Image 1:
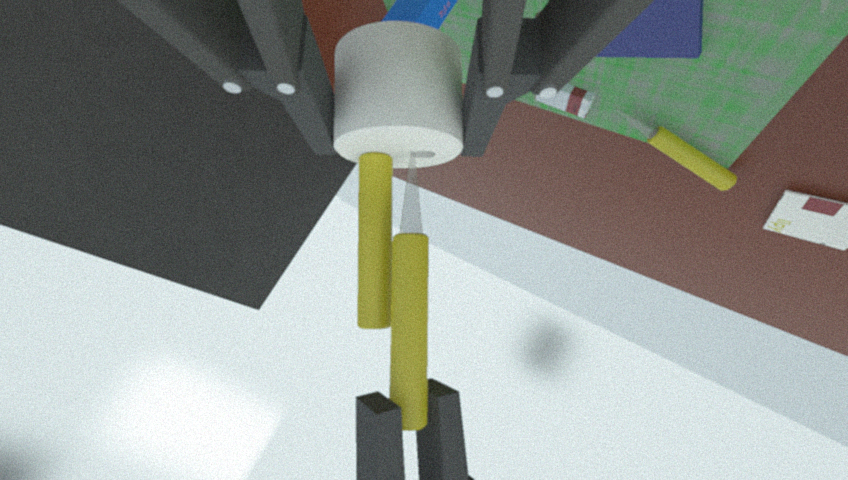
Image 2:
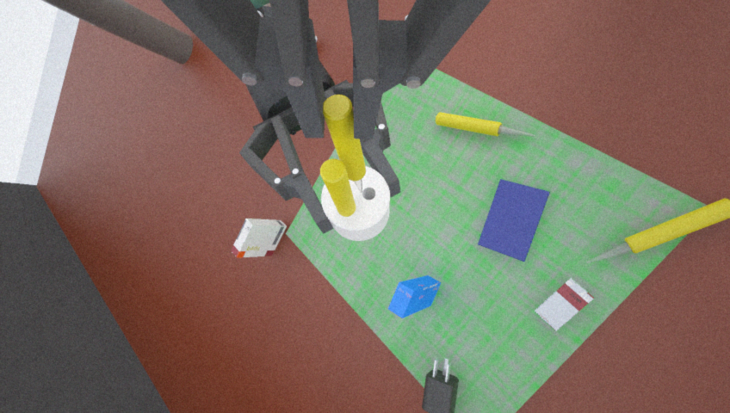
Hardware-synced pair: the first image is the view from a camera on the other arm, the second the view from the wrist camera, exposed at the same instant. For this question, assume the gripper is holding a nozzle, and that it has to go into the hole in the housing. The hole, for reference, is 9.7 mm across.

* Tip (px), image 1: (412, 151)
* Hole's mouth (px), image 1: (423, 154)
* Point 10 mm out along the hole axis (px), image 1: (423, 179)
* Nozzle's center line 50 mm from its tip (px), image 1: (410, 283)
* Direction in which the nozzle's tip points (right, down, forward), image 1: [0.01, -0.99, 0.14]
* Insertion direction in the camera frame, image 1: [0.00, -1.00, 0.08]
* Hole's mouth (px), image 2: (369, 193)
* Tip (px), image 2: (361, 191)
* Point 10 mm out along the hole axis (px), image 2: (368, 188)
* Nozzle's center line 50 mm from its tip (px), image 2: (351, 158)
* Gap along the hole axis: 0.2 mm
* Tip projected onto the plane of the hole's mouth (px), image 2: (361, 191)
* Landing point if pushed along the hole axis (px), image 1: (412, 151)

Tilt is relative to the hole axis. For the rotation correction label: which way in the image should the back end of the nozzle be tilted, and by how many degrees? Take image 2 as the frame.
Right, 2°

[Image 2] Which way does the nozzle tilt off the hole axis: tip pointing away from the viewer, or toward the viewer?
Toward

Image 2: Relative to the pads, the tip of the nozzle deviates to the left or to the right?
Right

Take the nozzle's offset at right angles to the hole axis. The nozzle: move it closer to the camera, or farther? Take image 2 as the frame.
Closer

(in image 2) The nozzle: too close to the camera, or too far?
Too far
